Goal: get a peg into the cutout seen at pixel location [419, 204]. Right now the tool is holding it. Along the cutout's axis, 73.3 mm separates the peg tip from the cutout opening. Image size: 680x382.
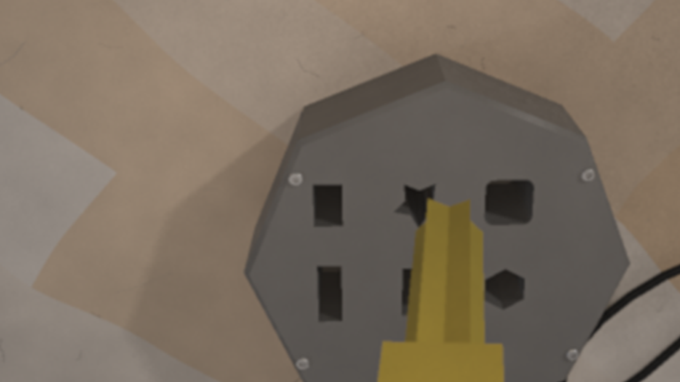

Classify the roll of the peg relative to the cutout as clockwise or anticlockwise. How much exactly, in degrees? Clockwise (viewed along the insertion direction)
Anticlockwise, 2°
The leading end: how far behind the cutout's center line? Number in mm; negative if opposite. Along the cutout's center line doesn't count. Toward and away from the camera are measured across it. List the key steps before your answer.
Leading end at (449, 222), cutout at (419, 204)
Gap along the axis ≈ 73.3 mm
Pushed straight in, it lands at (426, 129)
Its miss has a component of 71.3 px toward the viewer
Scale that way ≈ 2.74 px/mm
Offset = 71.3 / 2.74 = 26.0 mm
Answer: -26.0
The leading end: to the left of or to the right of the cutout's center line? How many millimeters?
Right, 7.5 mm
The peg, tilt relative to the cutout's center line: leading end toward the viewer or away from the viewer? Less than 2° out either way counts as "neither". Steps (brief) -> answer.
If it were straight, the peg would be seen about 26° from end-on
It's seen about 35° from end-on
Its back end leans 35 - 26 = 9° away from the viewer, so its leading end points toward the viewer
Answer: Toward
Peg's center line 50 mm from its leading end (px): (443, 363)
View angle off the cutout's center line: 24°
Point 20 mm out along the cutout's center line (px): (423, 229)
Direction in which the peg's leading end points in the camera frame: [0.03, -0.51, 0.86]
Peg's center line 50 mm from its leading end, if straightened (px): (474, 327)
